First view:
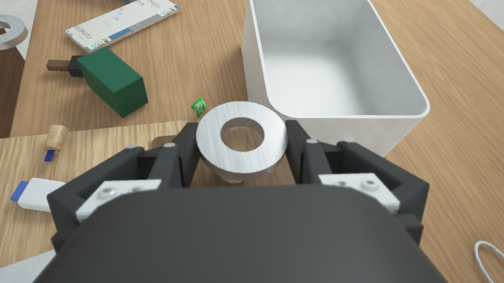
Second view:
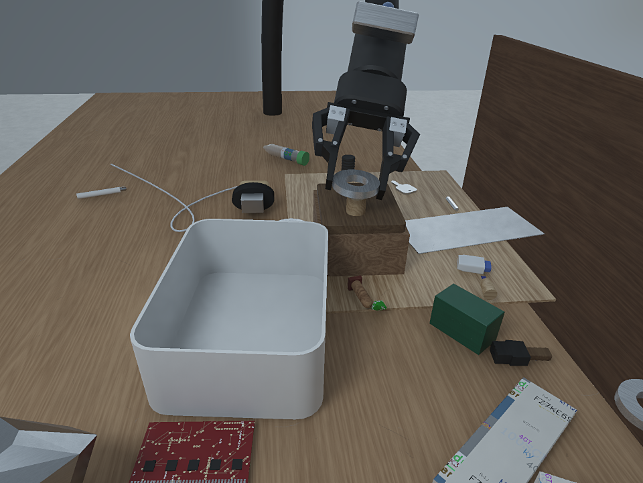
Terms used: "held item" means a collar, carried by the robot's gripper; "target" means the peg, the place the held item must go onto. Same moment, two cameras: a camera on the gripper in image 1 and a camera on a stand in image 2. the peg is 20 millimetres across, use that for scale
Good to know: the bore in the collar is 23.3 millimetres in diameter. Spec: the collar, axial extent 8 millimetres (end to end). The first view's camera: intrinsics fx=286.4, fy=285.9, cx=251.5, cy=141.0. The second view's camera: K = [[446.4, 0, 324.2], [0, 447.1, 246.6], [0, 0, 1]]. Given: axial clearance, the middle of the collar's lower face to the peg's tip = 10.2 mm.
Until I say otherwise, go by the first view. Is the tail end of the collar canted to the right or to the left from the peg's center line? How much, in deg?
Left, 5°
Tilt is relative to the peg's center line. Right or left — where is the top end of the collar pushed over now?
It is pushed over to the left.
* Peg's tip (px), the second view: (356, 196)
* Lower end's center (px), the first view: (241, 142)
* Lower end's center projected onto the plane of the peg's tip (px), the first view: (239, 152)
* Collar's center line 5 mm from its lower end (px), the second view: (356, 182)
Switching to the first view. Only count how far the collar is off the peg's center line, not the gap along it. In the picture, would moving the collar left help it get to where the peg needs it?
Yes
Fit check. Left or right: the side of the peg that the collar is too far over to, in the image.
Right
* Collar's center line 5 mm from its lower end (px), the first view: (242, 136)
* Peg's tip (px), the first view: (236, 153)
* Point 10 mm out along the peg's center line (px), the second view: (357, 187)
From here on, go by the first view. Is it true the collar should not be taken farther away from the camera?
Yes
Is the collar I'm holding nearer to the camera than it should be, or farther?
It's farther than it should be.
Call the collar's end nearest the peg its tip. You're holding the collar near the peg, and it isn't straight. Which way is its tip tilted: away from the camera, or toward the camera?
toward
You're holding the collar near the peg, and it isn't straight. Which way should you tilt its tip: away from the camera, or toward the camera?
away
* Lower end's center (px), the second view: (355, 187)
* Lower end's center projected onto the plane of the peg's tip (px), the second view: (354, 196)
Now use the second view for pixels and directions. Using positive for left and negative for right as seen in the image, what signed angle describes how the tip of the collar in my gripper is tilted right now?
4°
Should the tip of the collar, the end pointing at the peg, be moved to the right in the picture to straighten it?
Yes
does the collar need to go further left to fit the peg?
no
